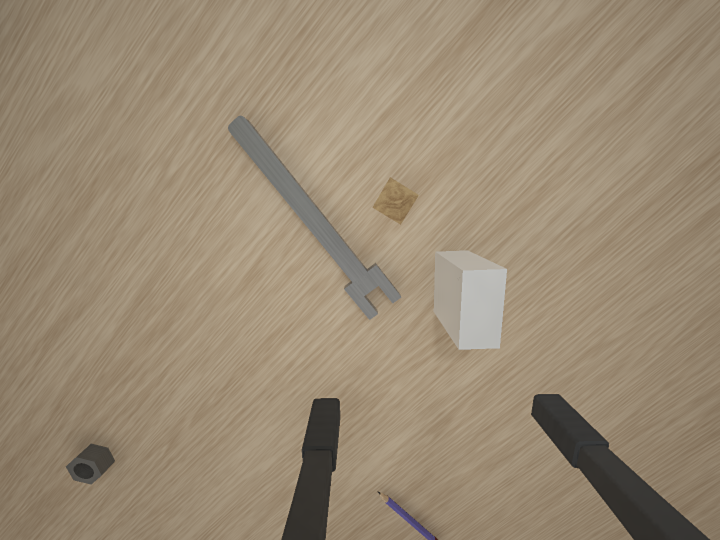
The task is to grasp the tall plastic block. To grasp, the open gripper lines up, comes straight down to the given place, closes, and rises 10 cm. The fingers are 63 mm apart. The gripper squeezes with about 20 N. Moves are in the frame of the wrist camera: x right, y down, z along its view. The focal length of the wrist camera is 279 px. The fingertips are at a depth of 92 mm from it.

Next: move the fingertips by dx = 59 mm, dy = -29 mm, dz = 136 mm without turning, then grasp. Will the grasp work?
Yes

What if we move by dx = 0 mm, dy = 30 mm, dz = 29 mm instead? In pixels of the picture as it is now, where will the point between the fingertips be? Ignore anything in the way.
(417, 441)

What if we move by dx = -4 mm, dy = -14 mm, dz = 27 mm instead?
(409, 344)

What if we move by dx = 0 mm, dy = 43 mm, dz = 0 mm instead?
(435, 536)

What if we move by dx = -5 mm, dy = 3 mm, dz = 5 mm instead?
(418, 408)
